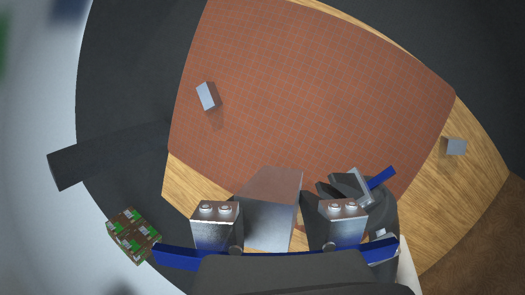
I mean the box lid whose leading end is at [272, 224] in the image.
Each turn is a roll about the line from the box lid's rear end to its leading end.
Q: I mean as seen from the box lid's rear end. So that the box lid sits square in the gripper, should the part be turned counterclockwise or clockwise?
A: counterclockwise
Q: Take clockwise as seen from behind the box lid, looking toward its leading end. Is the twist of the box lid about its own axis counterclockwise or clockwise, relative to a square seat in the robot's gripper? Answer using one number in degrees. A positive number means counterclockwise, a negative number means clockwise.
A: -16
